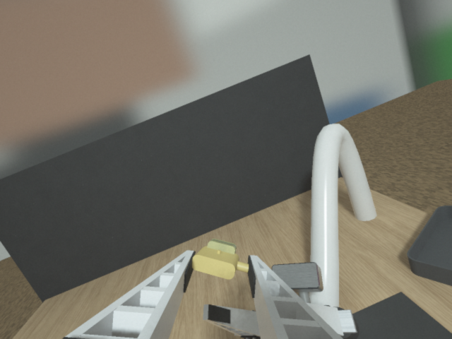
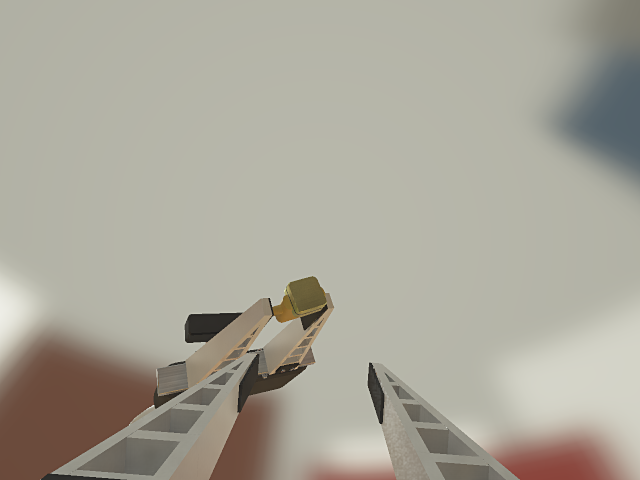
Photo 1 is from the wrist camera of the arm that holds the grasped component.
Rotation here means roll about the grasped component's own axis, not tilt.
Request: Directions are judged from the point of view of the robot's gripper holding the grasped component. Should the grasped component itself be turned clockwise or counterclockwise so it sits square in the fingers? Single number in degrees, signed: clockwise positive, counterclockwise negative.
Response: -8
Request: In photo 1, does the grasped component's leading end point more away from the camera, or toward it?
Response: away
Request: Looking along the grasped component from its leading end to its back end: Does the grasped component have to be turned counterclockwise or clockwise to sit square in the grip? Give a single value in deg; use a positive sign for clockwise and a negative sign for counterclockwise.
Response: 8
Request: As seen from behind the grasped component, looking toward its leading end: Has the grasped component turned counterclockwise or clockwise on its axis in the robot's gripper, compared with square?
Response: clockwise
